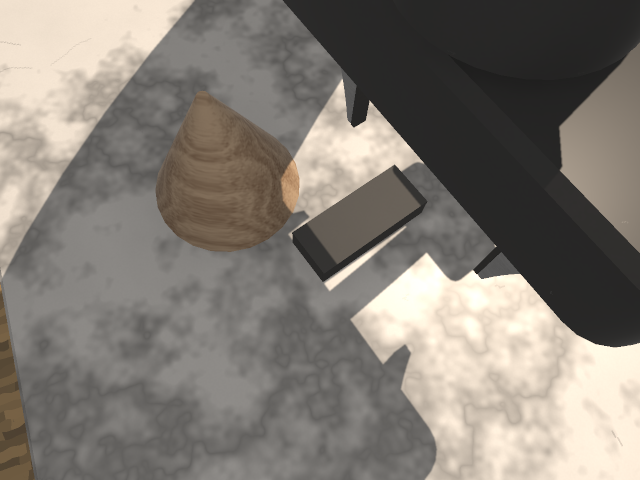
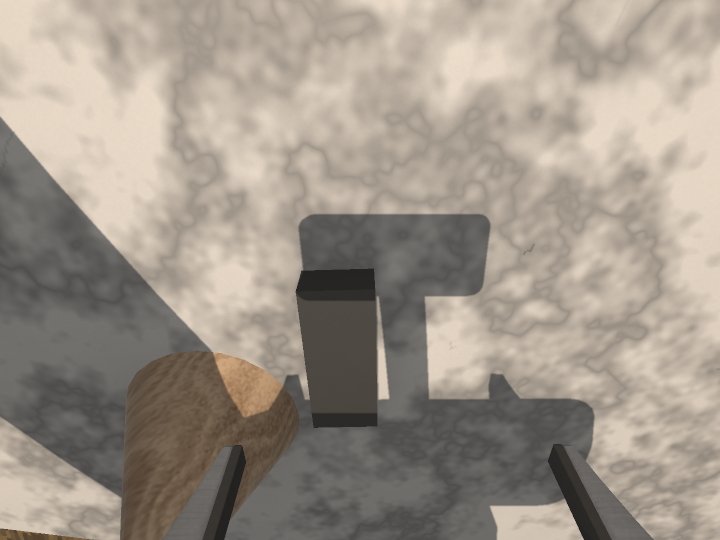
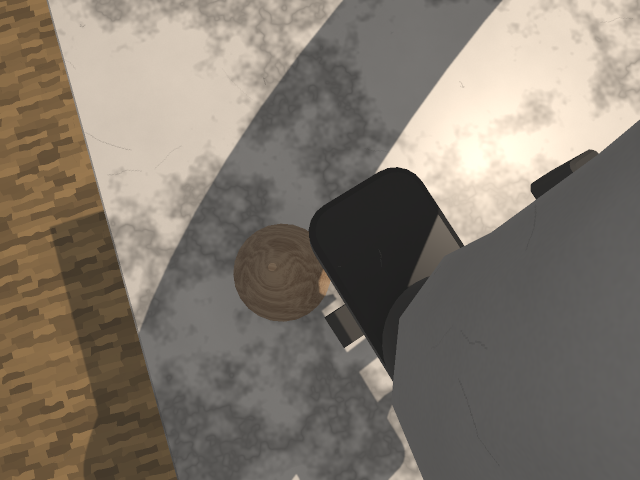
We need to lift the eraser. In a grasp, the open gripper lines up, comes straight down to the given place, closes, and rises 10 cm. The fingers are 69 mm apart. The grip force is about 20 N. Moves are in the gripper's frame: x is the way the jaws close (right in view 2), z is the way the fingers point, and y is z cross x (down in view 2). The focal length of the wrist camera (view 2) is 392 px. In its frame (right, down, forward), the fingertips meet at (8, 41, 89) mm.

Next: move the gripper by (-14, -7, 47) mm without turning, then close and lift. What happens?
It's held firmly, and lifts cleanly.

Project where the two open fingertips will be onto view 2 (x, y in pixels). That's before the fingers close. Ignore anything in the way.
(236, 310) and (449, 308)

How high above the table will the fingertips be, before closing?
4 mm

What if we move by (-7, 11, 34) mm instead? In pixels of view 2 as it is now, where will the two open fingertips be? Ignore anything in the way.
(256, 379) and (474, 378)

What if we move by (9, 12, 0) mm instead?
(291, 486) and (576, 485)

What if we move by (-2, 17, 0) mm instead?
(245, 496) and (524, 495)

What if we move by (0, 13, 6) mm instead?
(258, 462) and (527, 461)
